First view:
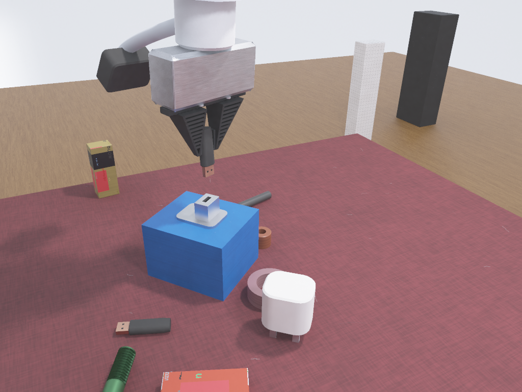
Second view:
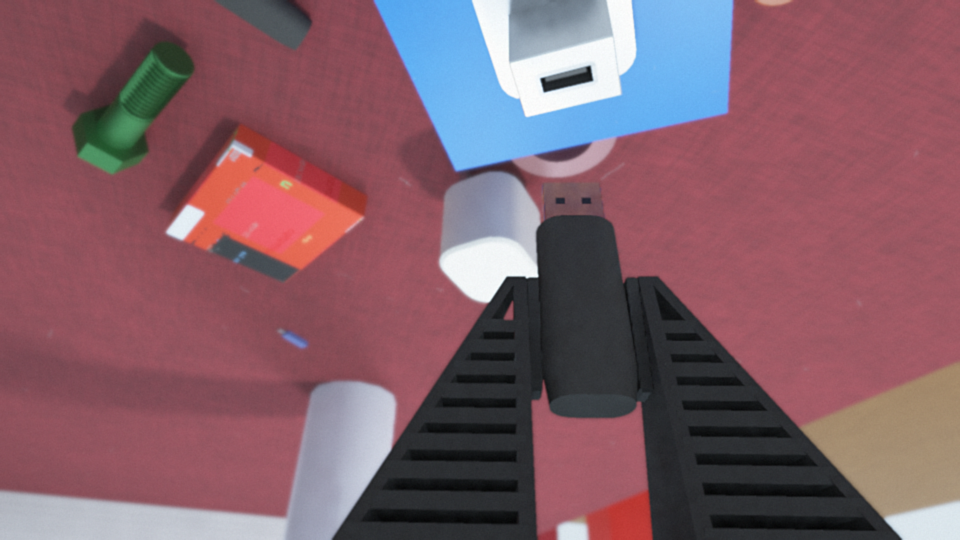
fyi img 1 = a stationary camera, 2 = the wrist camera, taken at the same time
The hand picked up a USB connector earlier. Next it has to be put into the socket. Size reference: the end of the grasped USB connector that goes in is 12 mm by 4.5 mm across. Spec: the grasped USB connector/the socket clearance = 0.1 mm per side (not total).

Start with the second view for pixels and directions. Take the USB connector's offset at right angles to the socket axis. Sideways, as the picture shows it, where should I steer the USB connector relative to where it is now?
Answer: Further right

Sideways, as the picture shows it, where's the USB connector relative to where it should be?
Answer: Too far left

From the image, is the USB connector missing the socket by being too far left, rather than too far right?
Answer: Yes

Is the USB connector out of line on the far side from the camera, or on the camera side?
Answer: On the far side from the camera, 5.0 mm.

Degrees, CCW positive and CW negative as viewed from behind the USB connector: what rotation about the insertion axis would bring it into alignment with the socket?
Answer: 16°

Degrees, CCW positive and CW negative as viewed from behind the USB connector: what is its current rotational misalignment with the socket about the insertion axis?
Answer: -16°

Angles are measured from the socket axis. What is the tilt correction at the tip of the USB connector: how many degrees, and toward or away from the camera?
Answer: 3° toward the camera
